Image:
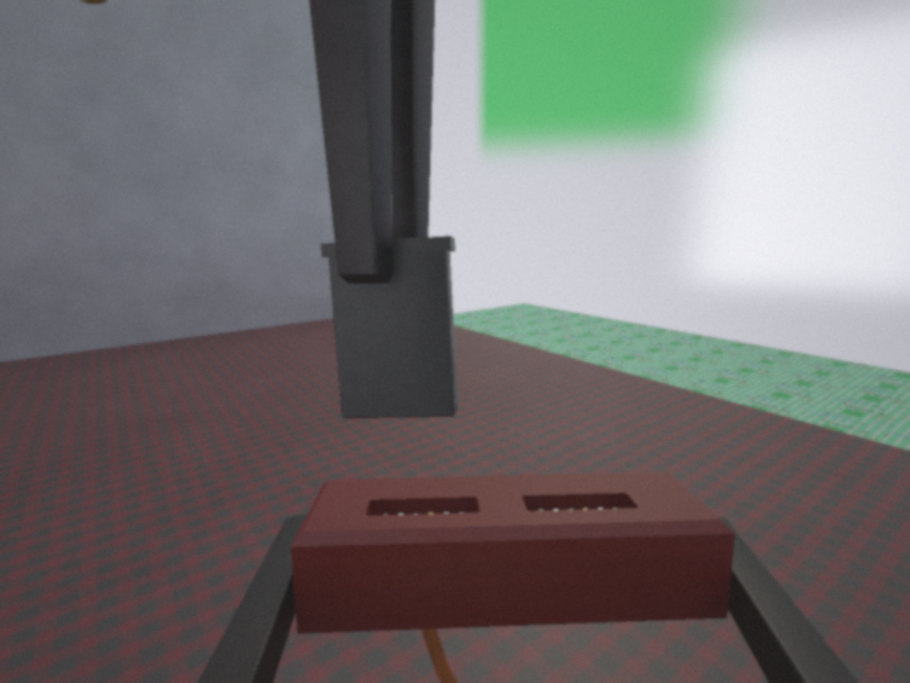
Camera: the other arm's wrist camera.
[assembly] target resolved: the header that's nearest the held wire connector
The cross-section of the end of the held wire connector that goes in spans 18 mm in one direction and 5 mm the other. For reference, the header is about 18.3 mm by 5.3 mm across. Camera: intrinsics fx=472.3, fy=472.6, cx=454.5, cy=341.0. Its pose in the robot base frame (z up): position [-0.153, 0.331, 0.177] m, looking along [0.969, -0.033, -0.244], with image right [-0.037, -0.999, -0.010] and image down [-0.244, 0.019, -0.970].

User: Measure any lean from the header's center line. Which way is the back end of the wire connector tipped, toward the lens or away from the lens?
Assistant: Away from the lens
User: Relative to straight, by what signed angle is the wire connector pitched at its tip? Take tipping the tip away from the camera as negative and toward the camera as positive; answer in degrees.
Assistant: +1.9°
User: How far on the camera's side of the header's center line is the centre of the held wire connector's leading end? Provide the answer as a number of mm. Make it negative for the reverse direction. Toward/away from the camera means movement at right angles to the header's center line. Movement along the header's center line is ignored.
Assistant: 0
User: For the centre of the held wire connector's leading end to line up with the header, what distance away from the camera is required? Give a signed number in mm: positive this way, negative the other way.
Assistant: 0
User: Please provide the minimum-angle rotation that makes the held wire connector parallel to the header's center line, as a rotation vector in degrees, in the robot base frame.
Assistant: [2, -2, 0]
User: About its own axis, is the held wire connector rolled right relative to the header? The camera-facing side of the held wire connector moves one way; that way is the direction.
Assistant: No
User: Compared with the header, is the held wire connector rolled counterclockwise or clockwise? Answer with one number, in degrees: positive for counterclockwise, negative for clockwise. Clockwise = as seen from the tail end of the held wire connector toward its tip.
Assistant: -8.9
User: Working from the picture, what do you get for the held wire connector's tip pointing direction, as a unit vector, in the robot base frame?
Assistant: [-0.11, -0.04, -0.99]
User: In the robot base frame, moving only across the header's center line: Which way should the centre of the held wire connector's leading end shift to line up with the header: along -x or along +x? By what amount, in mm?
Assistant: 0 mm
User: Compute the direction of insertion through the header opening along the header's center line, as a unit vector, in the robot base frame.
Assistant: [-0.08, 0.00, -1.00]
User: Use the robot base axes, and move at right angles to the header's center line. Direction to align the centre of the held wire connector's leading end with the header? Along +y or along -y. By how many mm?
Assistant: -y, 3 mm
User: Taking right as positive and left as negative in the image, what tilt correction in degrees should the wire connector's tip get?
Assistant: -2.2°
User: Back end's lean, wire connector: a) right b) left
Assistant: b
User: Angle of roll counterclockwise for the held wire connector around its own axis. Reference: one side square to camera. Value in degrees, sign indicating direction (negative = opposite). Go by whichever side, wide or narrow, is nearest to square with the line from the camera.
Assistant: -14.5
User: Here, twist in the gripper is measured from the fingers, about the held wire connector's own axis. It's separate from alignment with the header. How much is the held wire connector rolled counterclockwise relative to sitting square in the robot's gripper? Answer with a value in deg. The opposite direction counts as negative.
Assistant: 12.7
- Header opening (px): [423, 505]
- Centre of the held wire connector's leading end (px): [400, 413]
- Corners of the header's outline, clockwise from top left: [369, 499], [477, 496], [480, 512], [364, 515]
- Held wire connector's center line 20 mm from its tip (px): [392, 287]
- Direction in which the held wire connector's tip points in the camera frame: [0.05, 0.99, 0.14]
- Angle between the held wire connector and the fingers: 2.9°
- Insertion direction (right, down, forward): [0.01, 0.99, 0.17]
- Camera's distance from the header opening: 8.3 cm
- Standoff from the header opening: 16 mm
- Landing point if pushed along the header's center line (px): [403, 505]
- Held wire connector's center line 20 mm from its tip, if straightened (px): [397, 287]
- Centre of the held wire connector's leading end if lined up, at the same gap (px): [421, 413]
